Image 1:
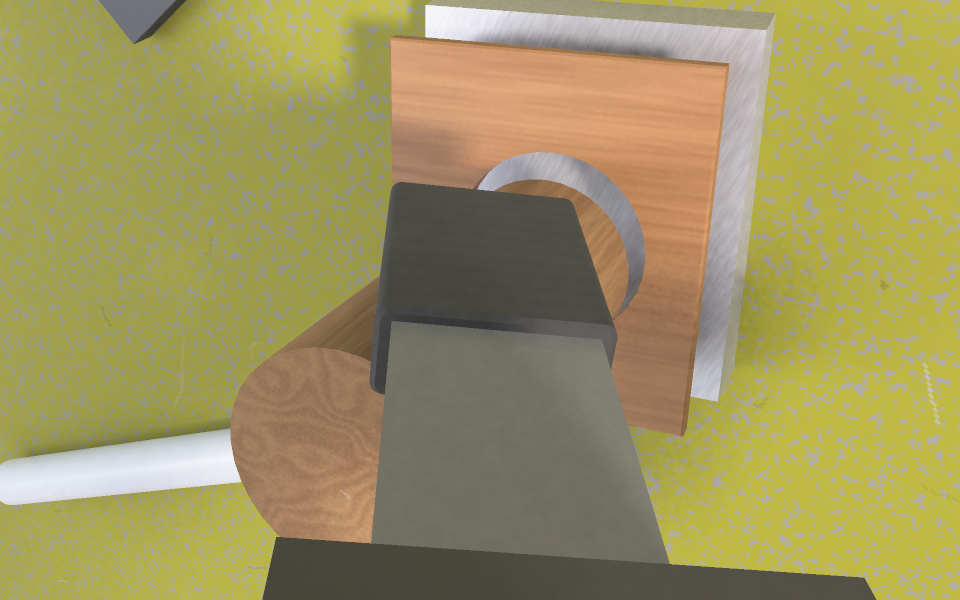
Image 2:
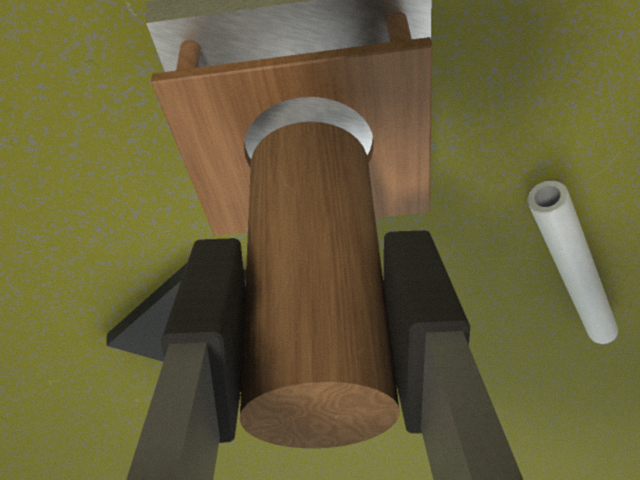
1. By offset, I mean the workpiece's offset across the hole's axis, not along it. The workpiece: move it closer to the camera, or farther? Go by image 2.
Farther
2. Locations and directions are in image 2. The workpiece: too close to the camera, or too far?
Too close
